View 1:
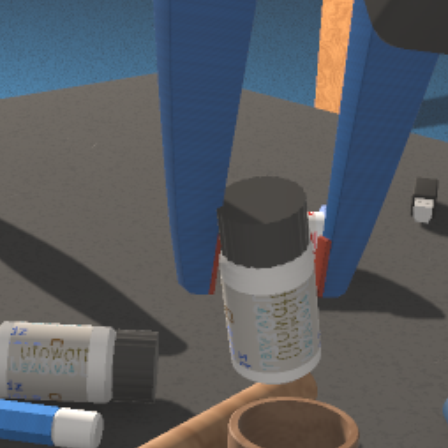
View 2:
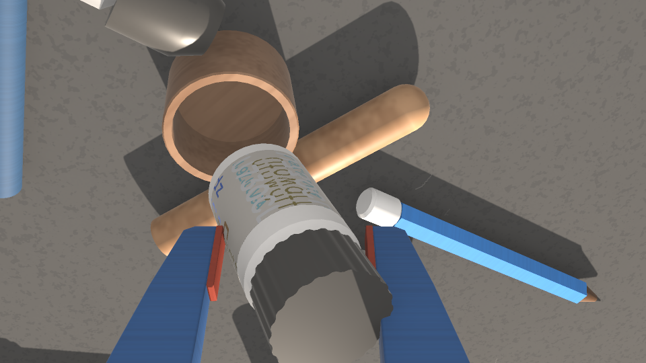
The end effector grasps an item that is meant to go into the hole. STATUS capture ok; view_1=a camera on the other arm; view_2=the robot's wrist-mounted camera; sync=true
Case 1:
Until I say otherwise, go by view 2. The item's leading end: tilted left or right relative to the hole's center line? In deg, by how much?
left, 13°

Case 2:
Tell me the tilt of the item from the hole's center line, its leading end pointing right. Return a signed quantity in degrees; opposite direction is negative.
-13

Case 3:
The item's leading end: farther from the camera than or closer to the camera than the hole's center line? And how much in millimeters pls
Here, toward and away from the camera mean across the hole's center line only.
farther, 2 mm

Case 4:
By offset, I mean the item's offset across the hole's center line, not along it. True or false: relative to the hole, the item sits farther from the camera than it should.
True

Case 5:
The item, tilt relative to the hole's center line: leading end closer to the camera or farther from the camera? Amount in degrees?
farther, 10°

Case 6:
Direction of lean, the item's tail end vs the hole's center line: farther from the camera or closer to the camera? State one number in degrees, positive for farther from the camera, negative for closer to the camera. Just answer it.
-10

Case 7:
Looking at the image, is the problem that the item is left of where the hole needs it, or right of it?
It's right of it.

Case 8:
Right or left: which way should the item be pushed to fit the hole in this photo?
It should be pushed to the left.
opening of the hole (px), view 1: (294, 426)
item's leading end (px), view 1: (276, 360)
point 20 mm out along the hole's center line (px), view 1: (299, 355)
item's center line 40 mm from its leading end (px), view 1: (263, 227)
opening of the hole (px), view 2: (231, 133)
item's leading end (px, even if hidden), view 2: (256, 185)
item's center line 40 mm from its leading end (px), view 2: (317, 294)
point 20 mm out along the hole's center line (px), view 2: (233, 183)
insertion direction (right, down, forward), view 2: [-0.13, -0.63, 0.76]
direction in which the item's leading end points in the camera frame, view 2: [-0.35, -0.47, 0.81]
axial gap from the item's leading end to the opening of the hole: 18 mm
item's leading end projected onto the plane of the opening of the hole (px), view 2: (252, 139)
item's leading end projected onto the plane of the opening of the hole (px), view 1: (272, 424)

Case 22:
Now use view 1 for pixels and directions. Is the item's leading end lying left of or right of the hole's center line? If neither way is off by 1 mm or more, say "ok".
left
